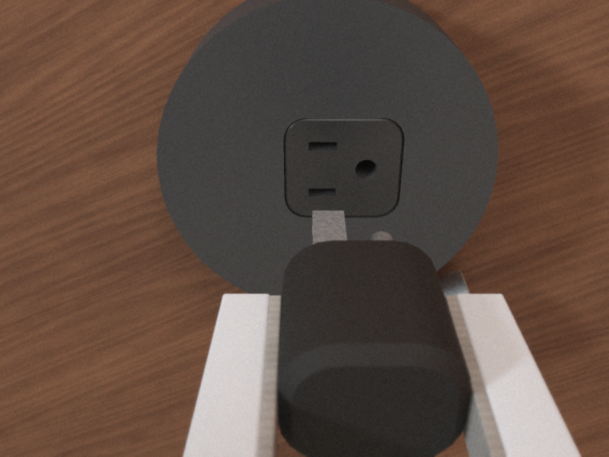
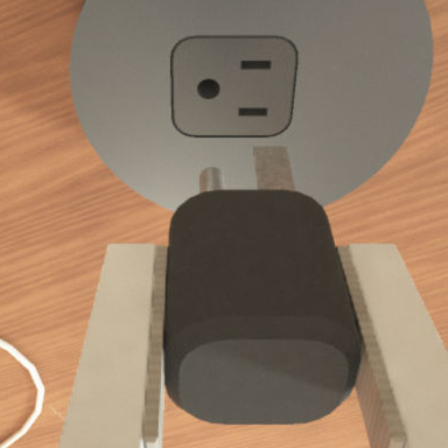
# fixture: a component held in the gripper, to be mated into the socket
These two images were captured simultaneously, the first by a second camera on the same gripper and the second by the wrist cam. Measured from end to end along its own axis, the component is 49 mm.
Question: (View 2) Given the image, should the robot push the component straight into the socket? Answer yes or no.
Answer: Yes. It's lined up and straight, so guide it straight in.
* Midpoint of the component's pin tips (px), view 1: (352, 240)
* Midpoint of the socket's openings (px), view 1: (343, 169)
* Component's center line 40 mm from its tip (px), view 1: (368, 372)
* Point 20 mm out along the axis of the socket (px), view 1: (347, 206)
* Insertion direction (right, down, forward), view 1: [0.00, -0.50, 0.87]
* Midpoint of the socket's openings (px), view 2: (233, 89)
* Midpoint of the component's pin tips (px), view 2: (241, 175)
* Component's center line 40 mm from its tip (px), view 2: (257, 332)
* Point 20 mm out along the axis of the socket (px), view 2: (237, 134)
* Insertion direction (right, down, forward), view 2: [0.00, -0.60, 0.80]
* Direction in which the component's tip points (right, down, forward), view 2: [0.00, -0.60, 0.80]
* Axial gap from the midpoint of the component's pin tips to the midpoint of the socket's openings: 35 mm
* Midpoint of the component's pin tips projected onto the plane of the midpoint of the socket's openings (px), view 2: (232, 89)
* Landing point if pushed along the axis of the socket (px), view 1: (343, 169)
